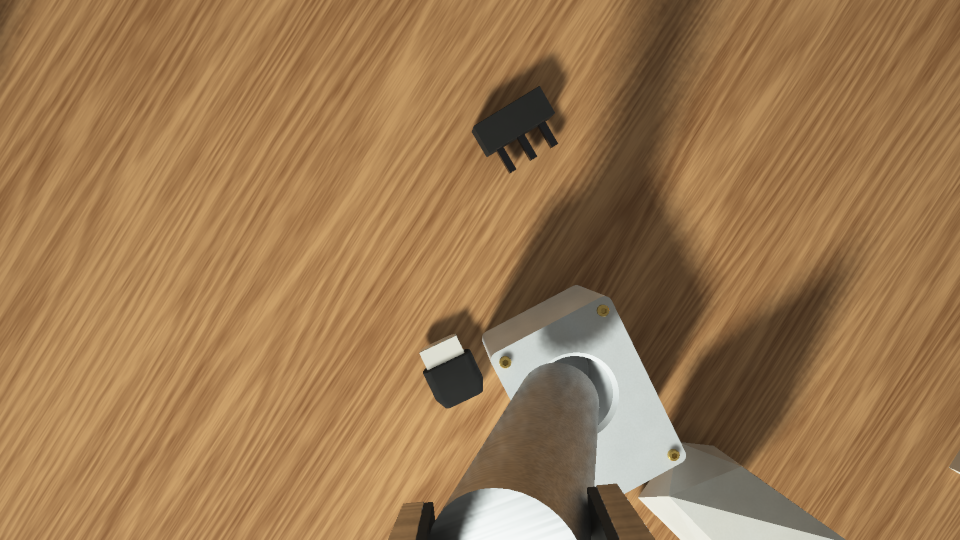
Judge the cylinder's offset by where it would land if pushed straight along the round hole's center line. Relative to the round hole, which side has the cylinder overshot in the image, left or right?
Left
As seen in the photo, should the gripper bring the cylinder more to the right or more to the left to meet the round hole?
It should bring it more to the right.
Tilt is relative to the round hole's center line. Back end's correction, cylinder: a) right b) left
a
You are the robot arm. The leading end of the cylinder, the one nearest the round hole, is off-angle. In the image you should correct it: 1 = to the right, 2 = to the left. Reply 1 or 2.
2
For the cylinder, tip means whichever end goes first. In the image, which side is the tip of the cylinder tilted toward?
Right
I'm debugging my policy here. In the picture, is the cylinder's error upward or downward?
Upward
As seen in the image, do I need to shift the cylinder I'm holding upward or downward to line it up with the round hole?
downward
